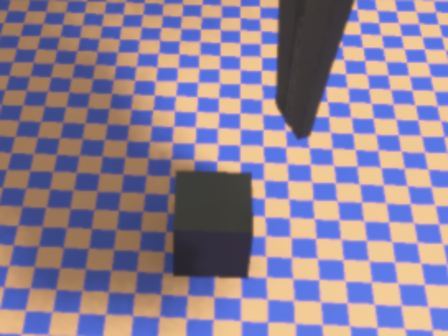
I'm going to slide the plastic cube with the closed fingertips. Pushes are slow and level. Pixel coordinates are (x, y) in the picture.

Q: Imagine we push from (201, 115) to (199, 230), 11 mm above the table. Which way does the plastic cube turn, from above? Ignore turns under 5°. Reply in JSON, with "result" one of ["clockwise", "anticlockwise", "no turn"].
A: {"result": "anticlockwise"}
